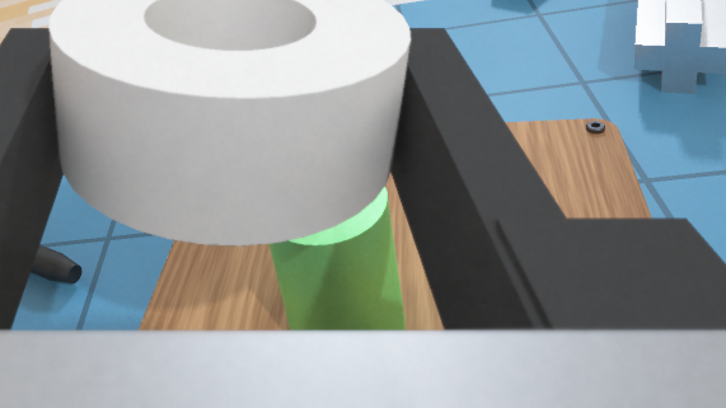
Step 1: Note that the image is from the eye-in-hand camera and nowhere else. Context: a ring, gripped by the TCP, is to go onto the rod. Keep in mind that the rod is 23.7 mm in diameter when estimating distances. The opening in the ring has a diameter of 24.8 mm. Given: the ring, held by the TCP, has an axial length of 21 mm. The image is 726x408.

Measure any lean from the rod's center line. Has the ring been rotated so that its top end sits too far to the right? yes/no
yes

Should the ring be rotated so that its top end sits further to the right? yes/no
no

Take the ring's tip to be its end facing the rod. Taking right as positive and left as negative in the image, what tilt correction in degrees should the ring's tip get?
14°

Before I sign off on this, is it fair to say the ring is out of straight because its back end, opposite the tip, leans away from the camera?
Yes

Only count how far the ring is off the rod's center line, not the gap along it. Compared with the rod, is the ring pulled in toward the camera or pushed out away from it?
Pulled in

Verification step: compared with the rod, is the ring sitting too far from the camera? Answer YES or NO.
NO

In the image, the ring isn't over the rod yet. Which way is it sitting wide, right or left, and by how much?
Left, 14 mm

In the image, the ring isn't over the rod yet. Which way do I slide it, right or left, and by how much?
Right, 14 mm
